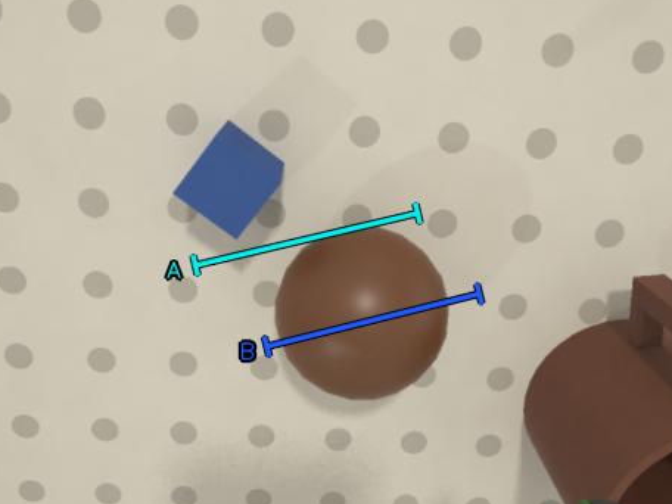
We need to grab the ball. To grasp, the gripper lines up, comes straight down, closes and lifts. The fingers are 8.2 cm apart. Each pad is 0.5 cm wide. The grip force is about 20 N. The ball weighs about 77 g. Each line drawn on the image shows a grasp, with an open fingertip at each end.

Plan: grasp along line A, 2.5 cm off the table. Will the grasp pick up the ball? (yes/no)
no
